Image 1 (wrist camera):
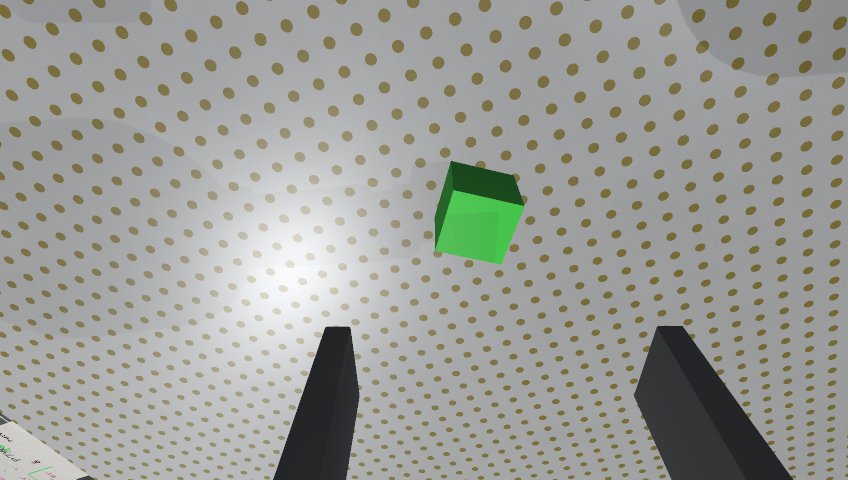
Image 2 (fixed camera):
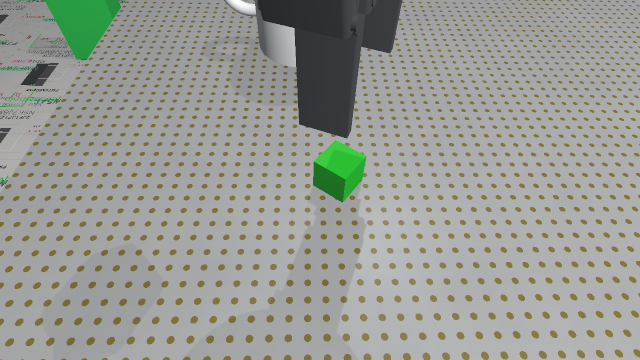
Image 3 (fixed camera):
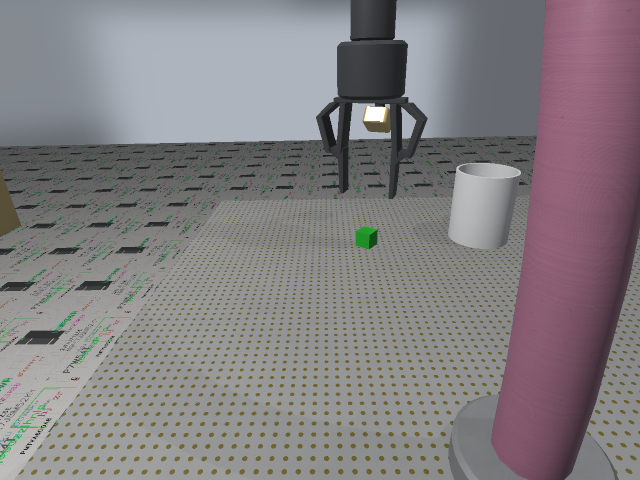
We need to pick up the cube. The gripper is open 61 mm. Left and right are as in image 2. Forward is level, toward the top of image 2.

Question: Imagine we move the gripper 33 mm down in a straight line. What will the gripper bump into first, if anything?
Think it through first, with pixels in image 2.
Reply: Path of the gripper's tip: (350, 82) to (345, 133)
Height above the table: 75 mm to 42 mm
Nothing is in the way.
Answer: Nothing
